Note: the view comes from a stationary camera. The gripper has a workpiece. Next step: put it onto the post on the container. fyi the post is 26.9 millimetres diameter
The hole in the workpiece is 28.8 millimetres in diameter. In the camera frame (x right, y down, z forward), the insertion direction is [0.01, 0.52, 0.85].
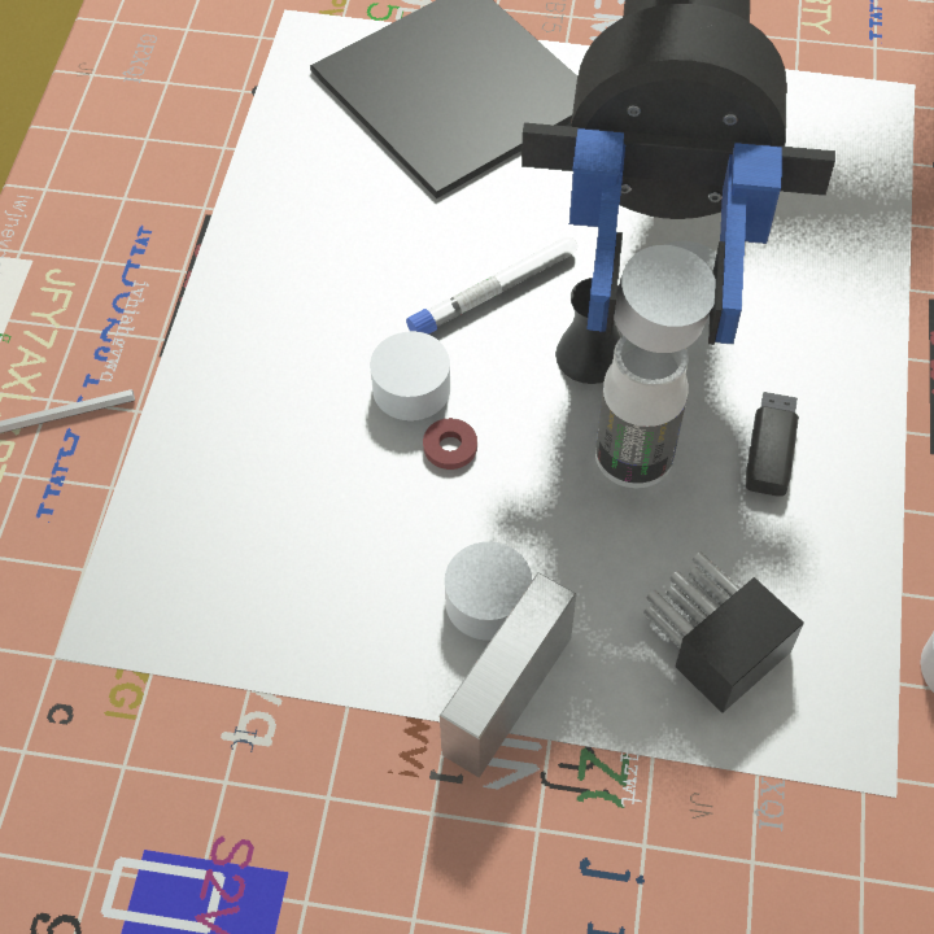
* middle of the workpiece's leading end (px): [658, 313]
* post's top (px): [651, 354]
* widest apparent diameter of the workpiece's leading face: 94 px
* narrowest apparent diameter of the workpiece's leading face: 78 px
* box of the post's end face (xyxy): [615, 326, 687, 383]
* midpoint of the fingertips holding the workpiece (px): [662, 323]
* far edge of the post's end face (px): [656, 327]
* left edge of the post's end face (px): [616, 349]
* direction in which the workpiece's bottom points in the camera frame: [-0.09, 0.43, 0.90]
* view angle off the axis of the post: 36.6 deg
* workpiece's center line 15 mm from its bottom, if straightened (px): [663, 285]
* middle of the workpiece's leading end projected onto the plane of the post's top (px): [651, 357]
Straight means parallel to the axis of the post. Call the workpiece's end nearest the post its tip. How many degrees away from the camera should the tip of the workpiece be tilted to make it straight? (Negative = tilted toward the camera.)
-4.5°
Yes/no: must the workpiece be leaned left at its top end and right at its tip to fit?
yes
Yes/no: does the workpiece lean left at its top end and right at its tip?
no
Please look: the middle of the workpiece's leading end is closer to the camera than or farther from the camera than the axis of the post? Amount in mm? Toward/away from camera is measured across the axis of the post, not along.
closer, 1 mm
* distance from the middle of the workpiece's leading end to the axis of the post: 1 mm
